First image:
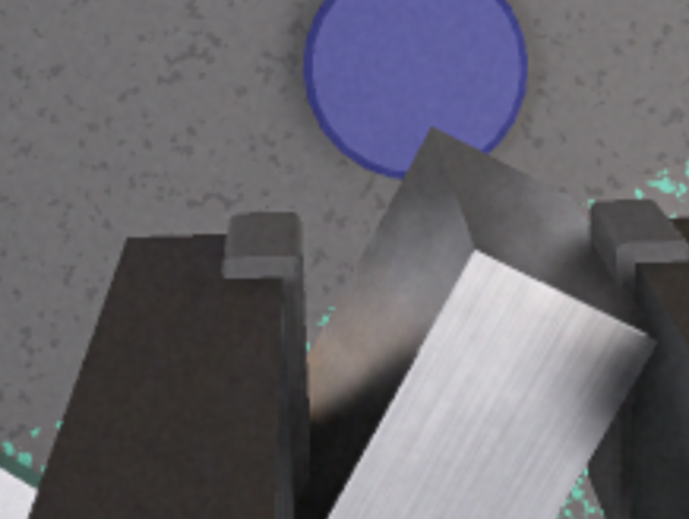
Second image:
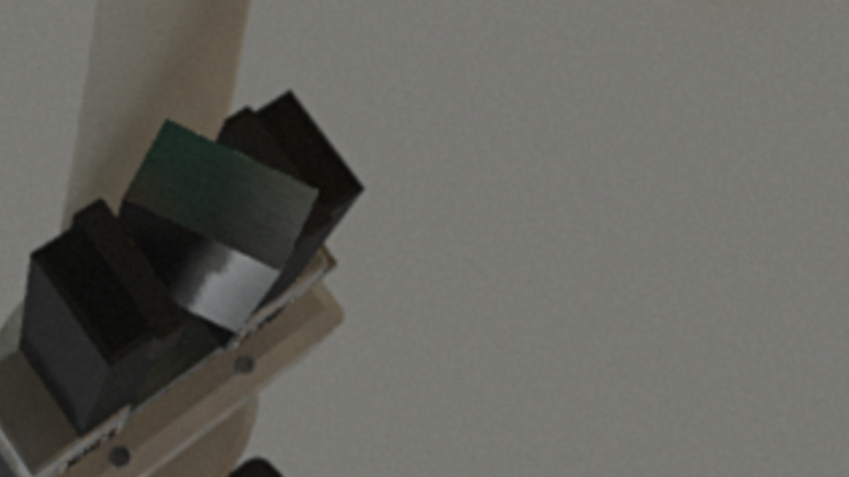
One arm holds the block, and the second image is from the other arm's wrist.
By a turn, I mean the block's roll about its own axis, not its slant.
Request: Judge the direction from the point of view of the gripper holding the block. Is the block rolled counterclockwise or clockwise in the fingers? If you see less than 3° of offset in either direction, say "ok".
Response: Clockwise
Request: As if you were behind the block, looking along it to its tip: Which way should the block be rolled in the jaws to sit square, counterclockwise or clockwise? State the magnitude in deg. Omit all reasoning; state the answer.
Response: 29° counterclockwise
